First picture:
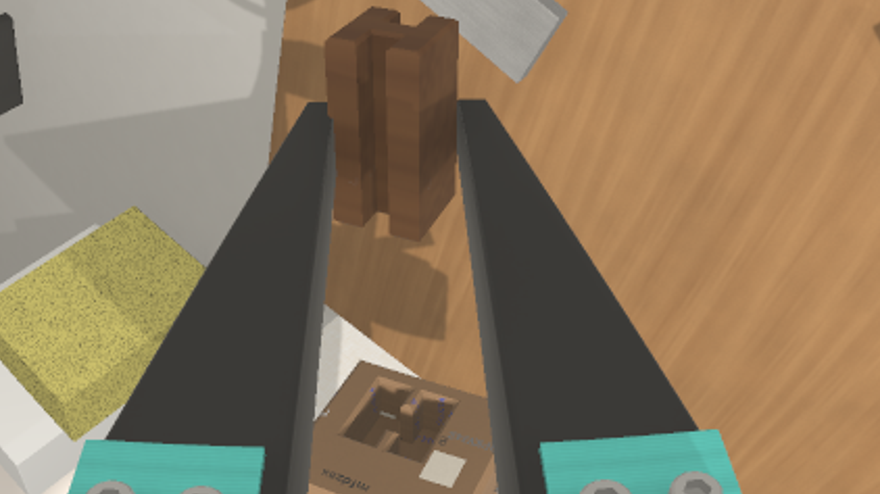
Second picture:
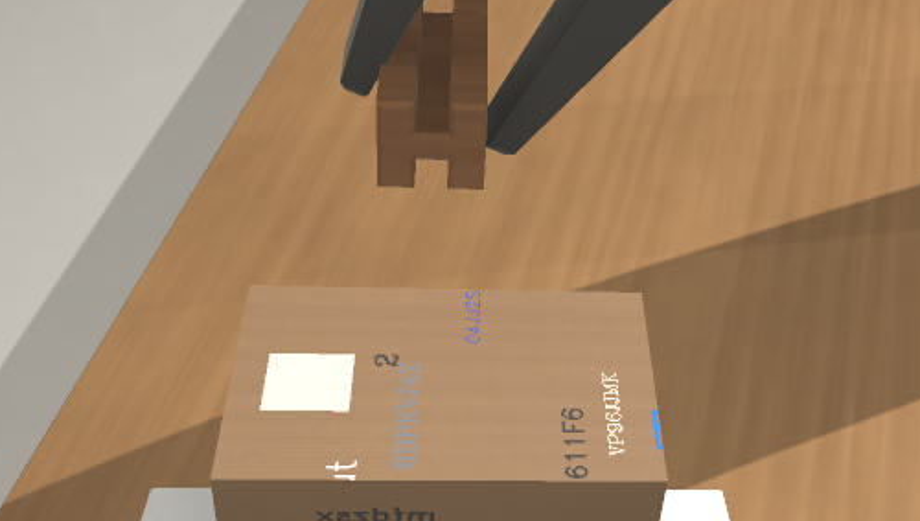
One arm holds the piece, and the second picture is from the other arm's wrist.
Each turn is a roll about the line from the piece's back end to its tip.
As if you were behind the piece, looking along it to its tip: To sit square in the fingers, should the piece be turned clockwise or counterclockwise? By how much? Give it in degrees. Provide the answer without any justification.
Counterclockwise, 25°
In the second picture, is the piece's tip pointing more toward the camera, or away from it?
Toward
